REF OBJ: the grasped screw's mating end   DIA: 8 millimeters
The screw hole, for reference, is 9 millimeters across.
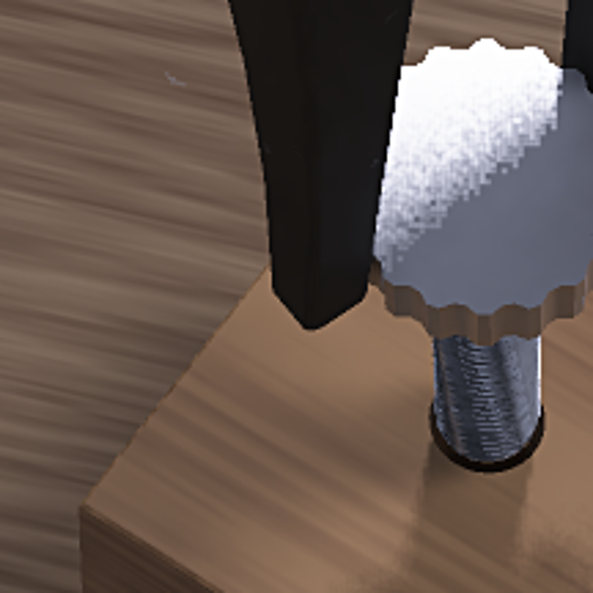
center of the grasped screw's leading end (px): [487, 414]
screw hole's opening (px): [487, 419]
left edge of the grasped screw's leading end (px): [437, 408]
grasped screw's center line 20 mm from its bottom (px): [486, 326]
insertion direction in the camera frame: [-0.08, 0.58, 0.81]
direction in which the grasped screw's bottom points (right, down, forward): [-0.02, 0.46, 0.89]
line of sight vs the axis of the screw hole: 27°
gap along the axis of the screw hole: 2.1 mm
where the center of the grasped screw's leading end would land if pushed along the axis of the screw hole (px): [485, 427]
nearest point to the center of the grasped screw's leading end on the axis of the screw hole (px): [488, 407]
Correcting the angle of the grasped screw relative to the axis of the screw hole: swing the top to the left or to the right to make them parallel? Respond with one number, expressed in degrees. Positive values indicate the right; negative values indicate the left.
3
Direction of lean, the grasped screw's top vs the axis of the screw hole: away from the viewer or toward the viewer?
toward
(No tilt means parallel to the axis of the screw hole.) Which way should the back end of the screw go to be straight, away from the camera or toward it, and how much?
Away from the camera, 9 degrees.
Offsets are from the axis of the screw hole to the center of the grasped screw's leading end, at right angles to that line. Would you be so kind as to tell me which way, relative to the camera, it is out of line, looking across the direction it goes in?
Toward the camera
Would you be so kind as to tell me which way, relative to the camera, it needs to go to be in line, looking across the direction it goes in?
Away from the camera
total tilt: 9°
